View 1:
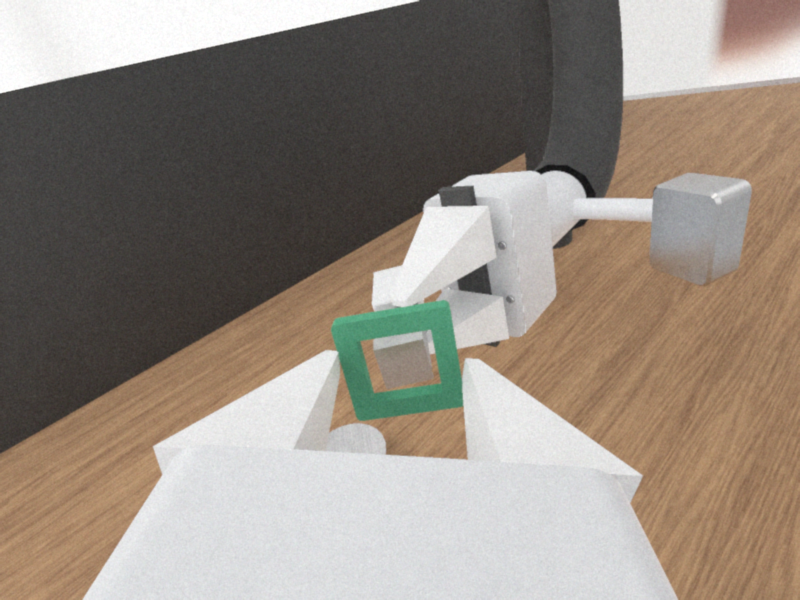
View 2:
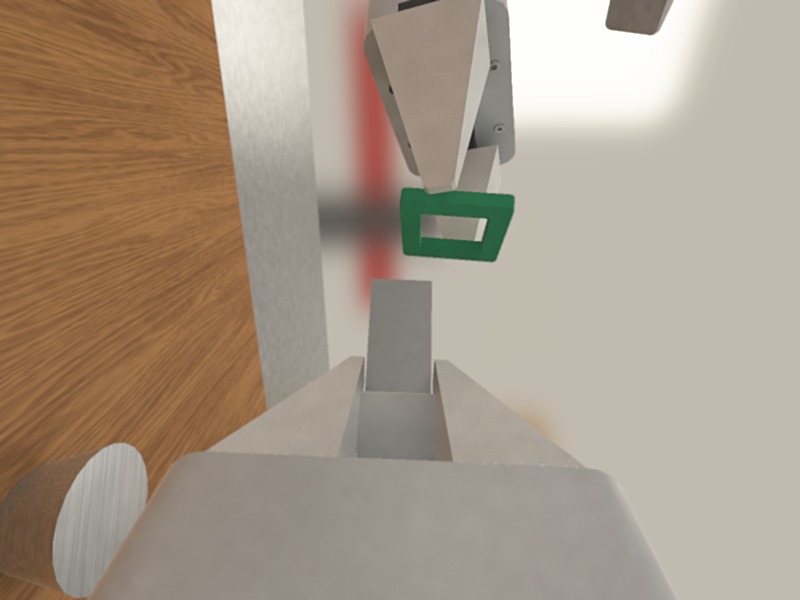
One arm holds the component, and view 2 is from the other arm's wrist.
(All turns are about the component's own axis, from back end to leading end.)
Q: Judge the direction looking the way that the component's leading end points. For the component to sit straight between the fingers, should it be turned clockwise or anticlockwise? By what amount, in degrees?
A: 14 degrees clockwise
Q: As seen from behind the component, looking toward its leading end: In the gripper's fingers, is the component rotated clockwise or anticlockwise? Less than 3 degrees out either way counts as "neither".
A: Anticlockwise
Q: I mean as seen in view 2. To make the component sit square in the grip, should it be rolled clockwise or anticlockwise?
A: Anticlockwise
